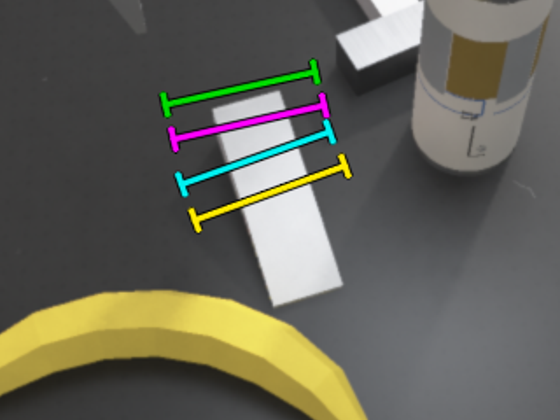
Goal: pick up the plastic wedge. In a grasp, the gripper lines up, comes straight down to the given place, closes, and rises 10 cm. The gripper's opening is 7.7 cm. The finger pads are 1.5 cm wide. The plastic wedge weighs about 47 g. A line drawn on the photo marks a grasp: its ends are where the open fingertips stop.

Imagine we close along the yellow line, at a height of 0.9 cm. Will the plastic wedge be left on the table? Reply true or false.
false
